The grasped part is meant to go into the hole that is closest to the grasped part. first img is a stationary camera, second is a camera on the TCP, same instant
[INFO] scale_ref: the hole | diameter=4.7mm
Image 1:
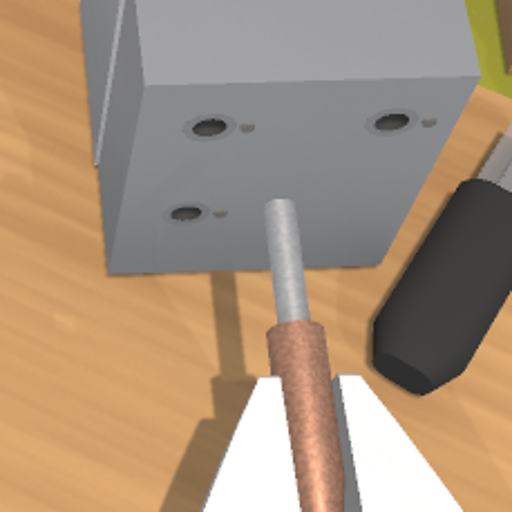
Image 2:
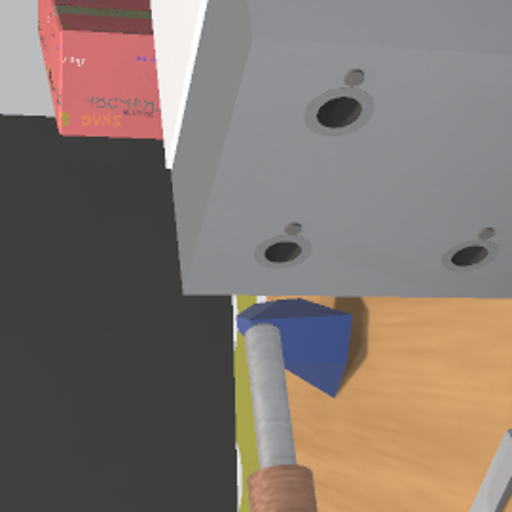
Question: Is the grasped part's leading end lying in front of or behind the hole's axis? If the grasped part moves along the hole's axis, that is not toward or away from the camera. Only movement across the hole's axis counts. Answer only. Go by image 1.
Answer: in front

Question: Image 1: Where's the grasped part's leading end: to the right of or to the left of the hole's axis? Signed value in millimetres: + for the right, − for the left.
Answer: 7.5

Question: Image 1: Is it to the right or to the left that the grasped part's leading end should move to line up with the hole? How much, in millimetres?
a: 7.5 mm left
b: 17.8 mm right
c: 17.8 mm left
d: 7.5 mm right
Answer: a

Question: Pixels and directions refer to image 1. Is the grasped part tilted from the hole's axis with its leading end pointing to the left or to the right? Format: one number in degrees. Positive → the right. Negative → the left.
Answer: 1

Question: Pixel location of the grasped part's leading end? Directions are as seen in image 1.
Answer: (278, 201)

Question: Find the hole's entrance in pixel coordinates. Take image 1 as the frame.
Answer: (209, 127)

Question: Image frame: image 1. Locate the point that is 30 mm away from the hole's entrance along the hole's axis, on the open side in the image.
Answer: (236, 332)

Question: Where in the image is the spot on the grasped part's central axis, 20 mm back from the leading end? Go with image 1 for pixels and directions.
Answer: (297, 346)

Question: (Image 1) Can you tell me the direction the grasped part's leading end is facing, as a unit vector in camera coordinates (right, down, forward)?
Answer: [-0.03, -0.88, 0.47]

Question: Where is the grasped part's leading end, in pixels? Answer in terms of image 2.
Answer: (261, 328)

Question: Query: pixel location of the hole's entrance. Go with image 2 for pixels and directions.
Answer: (282, 252)

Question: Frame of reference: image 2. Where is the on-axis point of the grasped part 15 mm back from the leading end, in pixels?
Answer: (276, 451)

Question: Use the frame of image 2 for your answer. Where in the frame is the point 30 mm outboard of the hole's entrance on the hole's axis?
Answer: (313, 474)

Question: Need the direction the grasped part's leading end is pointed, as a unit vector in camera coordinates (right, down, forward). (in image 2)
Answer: [-0.09, -0.93, 0.34]

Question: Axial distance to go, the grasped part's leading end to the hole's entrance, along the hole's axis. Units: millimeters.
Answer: 14.7 mm

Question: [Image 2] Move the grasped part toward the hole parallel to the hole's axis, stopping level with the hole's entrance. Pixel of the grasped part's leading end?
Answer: (247, 220)

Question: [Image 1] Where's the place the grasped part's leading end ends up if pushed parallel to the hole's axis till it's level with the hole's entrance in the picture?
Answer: (263, 103)
